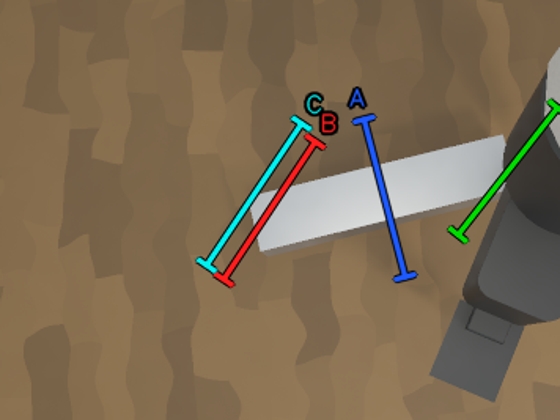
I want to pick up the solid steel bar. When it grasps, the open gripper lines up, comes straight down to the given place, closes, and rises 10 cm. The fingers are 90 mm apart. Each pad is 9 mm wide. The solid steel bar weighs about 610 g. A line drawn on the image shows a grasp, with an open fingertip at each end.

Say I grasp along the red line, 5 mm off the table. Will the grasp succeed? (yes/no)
no
